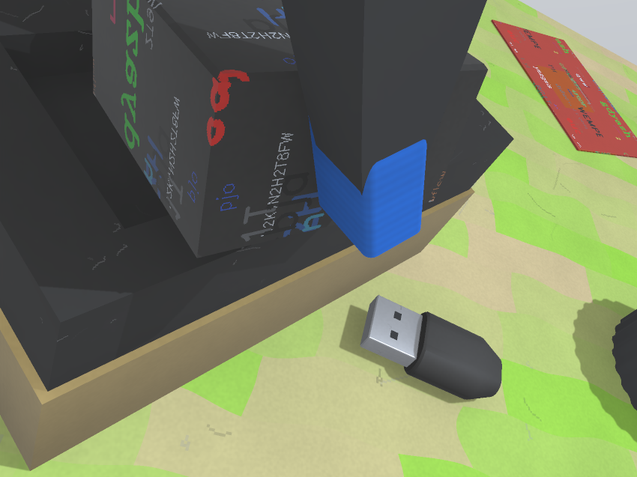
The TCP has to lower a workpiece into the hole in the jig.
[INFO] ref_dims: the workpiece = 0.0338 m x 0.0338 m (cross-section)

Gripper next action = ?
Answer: Swing the workpiece's top 11° right and 10° to the near side, pivoting on its bottom. Turn it 10° counterclockwise, as seen from its top. Shift the workpiece 13.3 mm left and 9.8 mm to the far side. Then push it straight in.
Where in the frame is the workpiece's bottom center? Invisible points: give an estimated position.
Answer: (265,151)
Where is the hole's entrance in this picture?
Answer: (178,105)
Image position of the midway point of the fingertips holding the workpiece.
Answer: (272,113)
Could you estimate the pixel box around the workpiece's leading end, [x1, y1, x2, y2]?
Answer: [98, 86, 427, 257]
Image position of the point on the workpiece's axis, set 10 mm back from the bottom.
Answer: (278,85)
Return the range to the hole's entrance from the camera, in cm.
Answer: 9.2 cm
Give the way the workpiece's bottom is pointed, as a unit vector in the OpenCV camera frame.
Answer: [-0.28, 0.77, 0.57]
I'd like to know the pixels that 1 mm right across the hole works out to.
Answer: 7.2
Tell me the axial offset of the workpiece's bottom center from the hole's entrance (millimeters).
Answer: 6.8
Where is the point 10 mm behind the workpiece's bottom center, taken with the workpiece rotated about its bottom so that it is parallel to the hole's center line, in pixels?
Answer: (291,97)
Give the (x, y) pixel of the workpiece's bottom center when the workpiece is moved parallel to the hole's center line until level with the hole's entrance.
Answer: (250,183)
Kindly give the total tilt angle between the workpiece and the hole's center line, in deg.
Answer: 15
